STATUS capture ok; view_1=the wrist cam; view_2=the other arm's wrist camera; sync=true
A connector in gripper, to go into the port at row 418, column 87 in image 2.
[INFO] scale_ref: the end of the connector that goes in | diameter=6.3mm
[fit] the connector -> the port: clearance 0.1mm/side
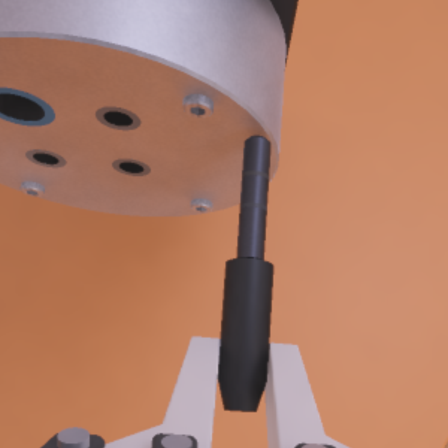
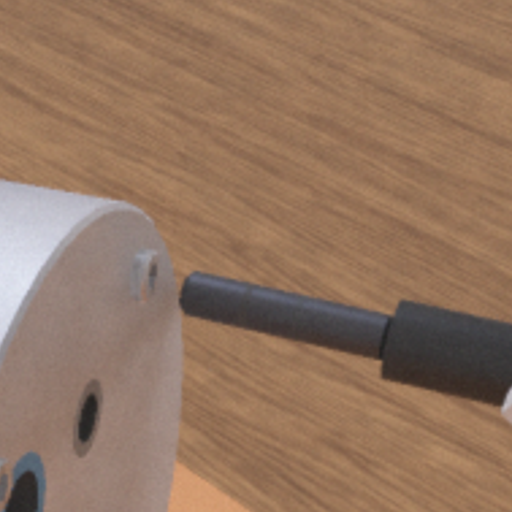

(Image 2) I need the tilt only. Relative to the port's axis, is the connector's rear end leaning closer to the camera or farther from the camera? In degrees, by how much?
2° farther
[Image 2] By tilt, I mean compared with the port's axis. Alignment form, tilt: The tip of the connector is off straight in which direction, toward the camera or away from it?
The tip is off straight by 2° toward the camera.
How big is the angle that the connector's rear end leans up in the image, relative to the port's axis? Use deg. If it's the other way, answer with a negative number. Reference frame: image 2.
-2
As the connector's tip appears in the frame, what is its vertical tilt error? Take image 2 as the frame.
Tip tilted up
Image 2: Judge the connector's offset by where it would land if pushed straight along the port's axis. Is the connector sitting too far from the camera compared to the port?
Yes
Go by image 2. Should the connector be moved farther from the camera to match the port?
No
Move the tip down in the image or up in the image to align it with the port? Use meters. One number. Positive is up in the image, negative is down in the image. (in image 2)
-0.0189
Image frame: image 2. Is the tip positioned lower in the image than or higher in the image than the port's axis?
Higher
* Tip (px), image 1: (258, 139)
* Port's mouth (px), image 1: (118, 118)
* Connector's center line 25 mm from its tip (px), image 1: (251, 243)
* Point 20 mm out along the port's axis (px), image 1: (108, 200)
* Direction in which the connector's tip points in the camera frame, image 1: [0.06, -0.99, 0.14]
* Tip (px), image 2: (184, 291)
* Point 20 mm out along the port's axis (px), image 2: (235, 450)
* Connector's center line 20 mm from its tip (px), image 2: (321, 323)
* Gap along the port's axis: 0.0019 m
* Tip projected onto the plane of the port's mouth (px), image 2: (171, 289)
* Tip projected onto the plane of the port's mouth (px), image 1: (258, 132)
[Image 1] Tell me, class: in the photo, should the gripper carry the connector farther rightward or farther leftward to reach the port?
It should carry it farther leftward.
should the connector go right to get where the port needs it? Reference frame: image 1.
no
